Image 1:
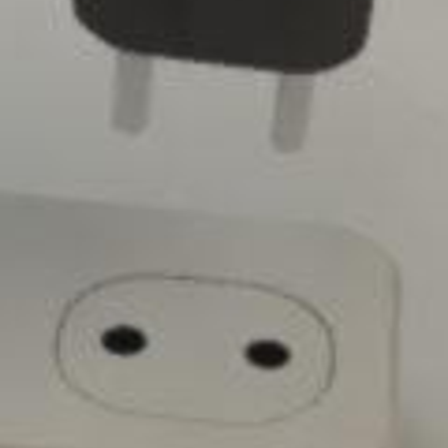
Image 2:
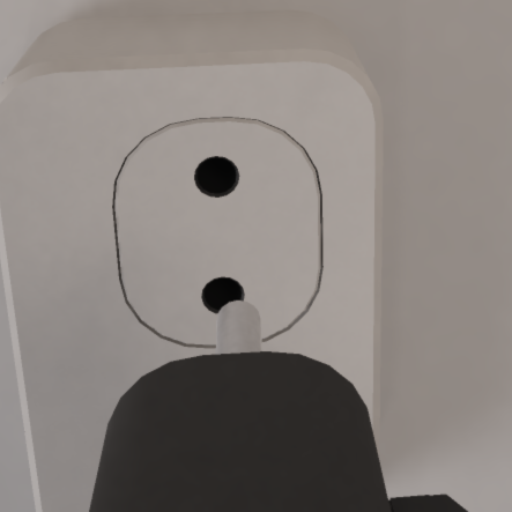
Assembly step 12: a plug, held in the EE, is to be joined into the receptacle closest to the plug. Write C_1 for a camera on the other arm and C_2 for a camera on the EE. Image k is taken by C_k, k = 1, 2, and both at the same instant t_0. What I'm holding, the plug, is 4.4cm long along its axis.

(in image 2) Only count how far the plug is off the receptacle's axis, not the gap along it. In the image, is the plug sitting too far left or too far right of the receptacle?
Right
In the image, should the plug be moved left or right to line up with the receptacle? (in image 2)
Left
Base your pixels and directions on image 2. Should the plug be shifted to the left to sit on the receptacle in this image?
Yes
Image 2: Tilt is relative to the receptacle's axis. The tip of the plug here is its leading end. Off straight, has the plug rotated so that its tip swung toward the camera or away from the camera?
Away from the camera
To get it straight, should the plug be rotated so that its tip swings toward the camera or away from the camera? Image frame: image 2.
Toward the camera
